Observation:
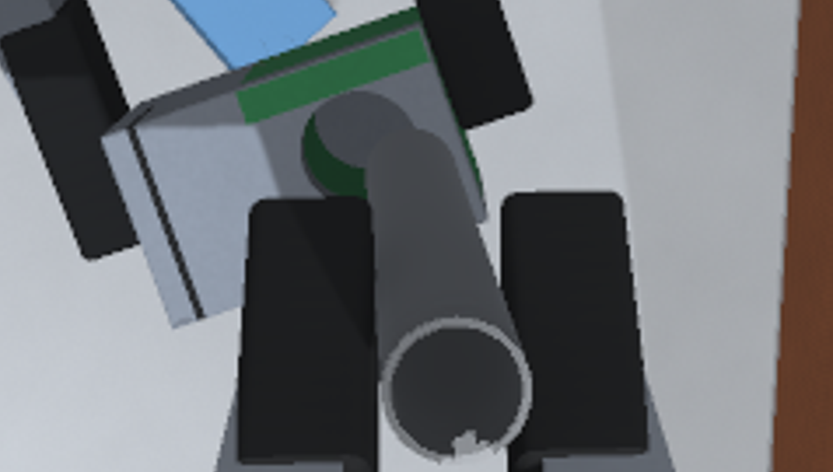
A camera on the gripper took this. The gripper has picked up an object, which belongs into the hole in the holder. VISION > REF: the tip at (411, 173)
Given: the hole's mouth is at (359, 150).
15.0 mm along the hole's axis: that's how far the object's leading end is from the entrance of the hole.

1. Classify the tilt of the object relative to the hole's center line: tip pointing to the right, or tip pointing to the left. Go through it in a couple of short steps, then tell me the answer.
Tip at (411, 173)
50 mm back along its center line: (431, 270)
If it were straight, that would be at (406, 269)
The difference has a component of 25.3 px to the right
At about 14.15 px/mm, that's 25.3 / 14.15 = 1.8 mm
Its tail end leans asin(1.8 / 50) = 2° that way, so its tip points to the left
Answer: left
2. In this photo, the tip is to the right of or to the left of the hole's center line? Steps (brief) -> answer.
Tip at (411, 173), hole at (359, 150)
Gap along the axis ≈ 15.0 mm
Pushed straight in, it lands at (412, 152)
Its miss has a component of 52.2 px to the right
Scale that way ≈ 10.24 px/mm
Offset = 52.2 / 10.24 = 5.1 mm
Answer: right
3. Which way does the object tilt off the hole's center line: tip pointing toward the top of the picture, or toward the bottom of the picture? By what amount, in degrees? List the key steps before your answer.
Tip at (411, 173)
50 mm back along its center line: (431, 270)
If it were straight, that would be at (406, 269)
The difference has a component of 1.0 px toward the bottom of the picture
At about 13.92 px/mm, that's 1.0 / 13.92 = 0.1 mm
Its tail end leans asin(0.1 / 50) = 0° that way
Answer: 0 degrees
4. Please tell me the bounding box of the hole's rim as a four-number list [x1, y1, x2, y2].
[300, 91, 419, 209]
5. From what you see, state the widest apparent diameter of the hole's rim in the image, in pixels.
119 px
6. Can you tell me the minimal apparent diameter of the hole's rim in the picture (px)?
117 px
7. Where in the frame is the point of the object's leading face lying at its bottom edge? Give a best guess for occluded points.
(411, 218)
